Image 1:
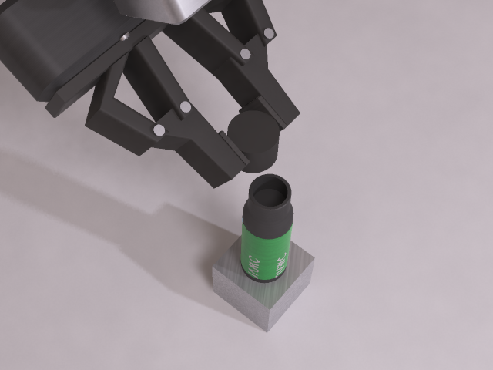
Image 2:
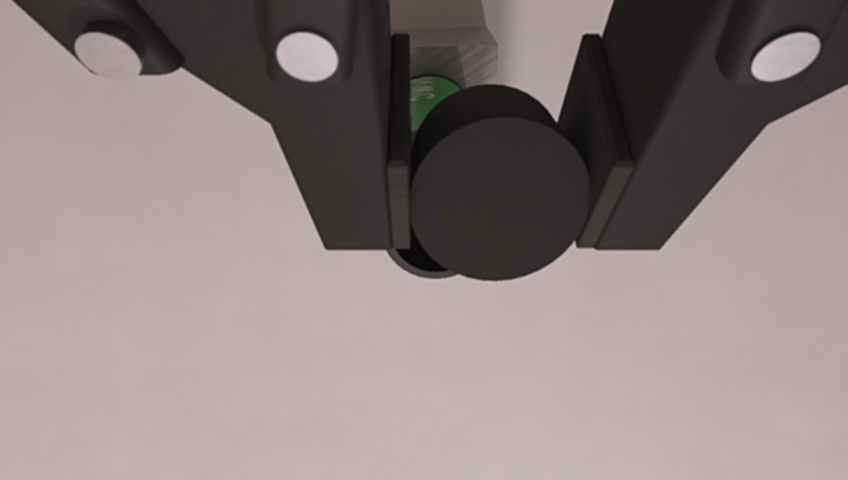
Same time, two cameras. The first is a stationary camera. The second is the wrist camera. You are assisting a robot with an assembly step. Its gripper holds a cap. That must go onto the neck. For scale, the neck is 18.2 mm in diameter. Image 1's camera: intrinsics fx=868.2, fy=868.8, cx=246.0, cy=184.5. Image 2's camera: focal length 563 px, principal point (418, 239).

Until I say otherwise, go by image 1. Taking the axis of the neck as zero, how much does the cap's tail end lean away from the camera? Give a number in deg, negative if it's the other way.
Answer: 0.0
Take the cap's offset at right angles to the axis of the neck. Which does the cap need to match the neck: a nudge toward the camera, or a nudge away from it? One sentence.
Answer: It needs a nudge toward the camera.
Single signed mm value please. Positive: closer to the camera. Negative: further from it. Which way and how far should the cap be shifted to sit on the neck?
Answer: 14.9
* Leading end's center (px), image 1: (252, 152)
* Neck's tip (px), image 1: (270, 191)
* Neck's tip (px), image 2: (436, 234)
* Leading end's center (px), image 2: (486, 159)
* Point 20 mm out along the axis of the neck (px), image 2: (440, 305)
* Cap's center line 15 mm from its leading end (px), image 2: (499, 204)
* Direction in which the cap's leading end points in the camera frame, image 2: [0.00, -0.49, 0.87]
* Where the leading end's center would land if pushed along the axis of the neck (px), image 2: (481, 143)
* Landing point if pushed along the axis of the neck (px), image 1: (252, 160)
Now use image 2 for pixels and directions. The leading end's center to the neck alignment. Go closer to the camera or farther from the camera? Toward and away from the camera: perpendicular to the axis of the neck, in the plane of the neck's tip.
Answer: Farther
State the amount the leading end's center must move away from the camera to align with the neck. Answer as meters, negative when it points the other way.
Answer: +0.0146
